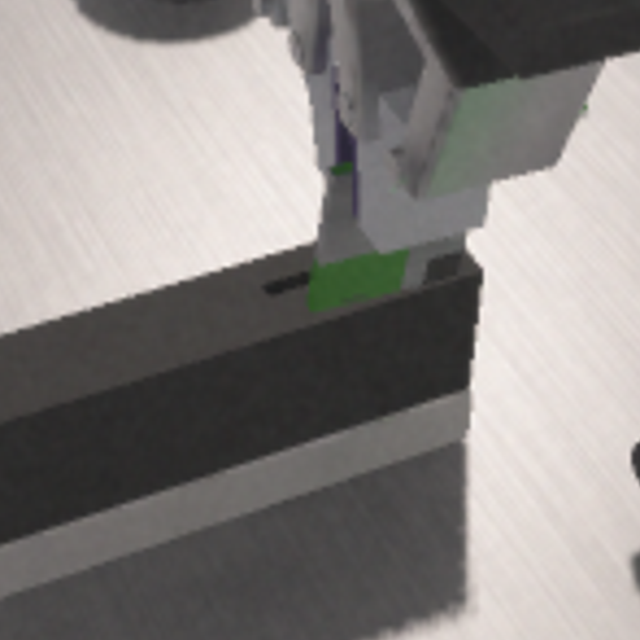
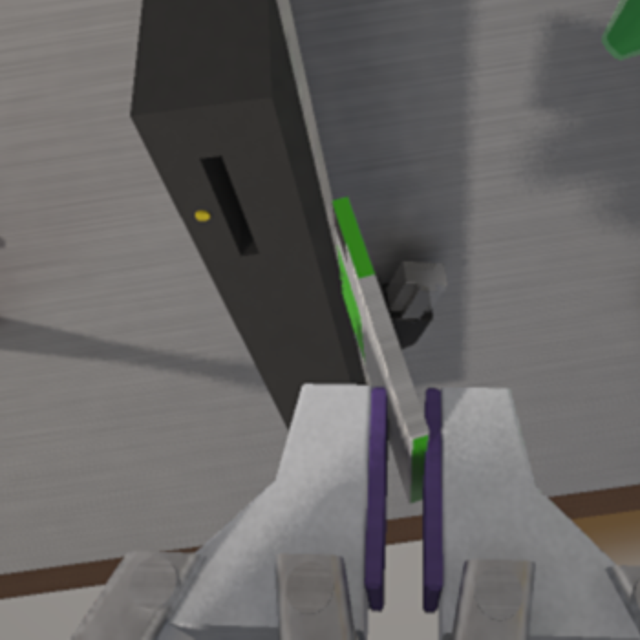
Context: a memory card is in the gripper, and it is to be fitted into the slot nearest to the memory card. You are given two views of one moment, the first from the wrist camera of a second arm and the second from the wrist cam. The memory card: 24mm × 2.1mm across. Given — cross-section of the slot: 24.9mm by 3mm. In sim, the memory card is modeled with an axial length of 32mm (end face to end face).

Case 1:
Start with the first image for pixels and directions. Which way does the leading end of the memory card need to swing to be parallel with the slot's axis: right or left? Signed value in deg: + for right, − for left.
4.8
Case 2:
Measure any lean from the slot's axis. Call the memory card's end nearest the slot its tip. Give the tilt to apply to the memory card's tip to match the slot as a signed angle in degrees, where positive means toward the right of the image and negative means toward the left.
+4.8°
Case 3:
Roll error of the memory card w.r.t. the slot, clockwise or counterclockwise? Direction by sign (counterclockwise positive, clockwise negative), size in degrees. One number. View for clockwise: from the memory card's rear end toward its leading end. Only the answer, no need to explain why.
-3.2
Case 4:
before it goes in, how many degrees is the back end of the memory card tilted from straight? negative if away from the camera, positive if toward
+9.5°
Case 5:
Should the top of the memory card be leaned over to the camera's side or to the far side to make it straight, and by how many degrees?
To the far side, 9.5 degrees.
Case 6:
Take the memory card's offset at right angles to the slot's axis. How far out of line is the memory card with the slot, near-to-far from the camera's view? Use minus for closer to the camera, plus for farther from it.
-14 mm
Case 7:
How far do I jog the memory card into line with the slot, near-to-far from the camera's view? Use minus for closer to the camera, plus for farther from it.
+14 mm
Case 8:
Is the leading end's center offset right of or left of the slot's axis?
Right
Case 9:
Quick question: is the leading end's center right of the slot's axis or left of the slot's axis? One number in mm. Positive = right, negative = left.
8
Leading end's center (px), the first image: (382, 290)
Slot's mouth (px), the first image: (334, 269)
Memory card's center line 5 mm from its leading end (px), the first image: (386, 270)
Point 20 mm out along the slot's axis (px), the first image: (338, 174)
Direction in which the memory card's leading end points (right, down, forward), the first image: [-0.06, 0.59, 0.80]
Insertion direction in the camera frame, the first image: [0.01, 0.72, 0.69]
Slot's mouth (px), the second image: (232, 210)
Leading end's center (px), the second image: (345, 249)
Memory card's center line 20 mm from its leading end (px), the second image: (387, 379)
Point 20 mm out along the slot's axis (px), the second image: (231, 334)
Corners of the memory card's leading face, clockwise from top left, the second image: (331, 199), (347, 195), (356, 290), (343, 294)
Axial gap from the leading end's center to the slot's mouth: 9 mm
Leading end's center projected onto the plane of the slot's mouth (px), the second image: (339, 195)
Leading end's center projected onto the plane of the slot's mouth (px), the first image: (379, 333)
